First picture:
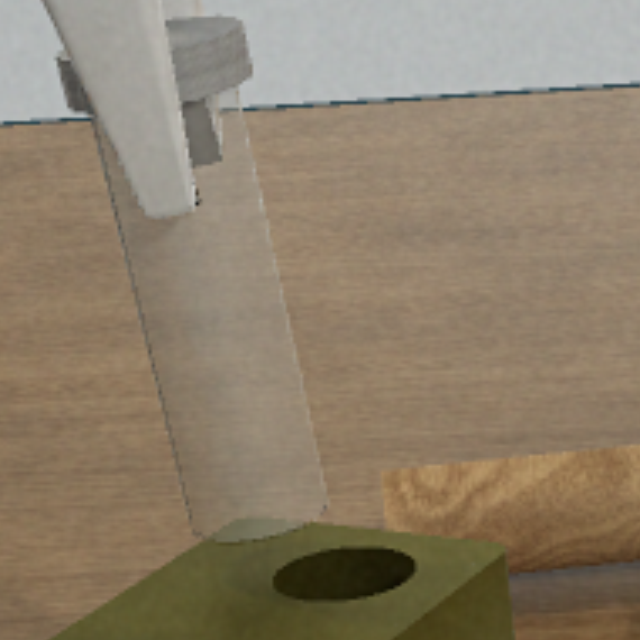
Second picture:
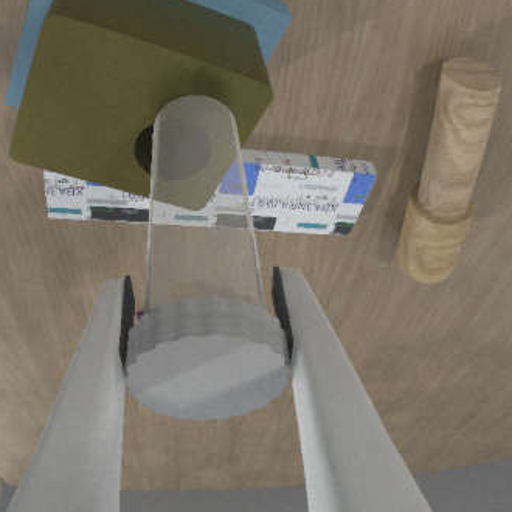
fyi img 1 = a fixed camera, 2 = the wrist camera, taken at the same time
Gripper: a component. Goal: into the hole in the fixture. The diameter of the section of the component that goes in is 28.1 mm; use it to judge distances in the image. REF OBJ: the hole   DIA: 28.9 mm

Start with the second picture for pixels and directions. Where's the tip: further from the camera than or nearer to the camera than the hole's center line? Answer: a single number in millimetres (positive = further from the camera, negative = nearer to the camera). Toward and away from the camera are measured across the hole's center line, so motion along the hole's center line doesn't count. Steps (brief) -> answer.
The second picture: tip at (195, 130), hole at (172, 151)
The first picture: tip at (260, 519), hole at (344, 573)
Let g be the gap along the axis, d the offset away from the second picture's camera, and s the offset to the right in the second picture
s ≈ 8.1 mm
In the second picture it looks -7.1 mm out along the axis: 0.63 g + 0.78 d - 0.02 s = -7.1
In the first picture it looks 12.9 mm out along the axis: 0.93 g - 0.06 d + 0.36 s = 12.9
Solving: g = 9.7 mm, d = -16.7 mm
Final answer: -16.7
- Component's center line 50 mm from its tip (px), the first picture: (205, 280)
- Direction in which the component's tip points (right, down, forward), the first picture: [0.14, 0.89, 0.43]
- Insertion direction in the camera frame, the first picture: [0.06, 0.90, 0.43]
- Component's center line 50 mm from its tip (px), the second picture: (200, 231)
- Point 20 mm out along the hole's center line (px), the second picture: (173, 187)
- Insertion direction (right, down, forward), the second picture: [0.02, -0.76, 0.65]
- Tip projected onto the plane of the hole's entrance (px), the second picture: (194, 113)
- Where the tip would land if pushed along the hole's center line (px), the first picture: (267, 563)
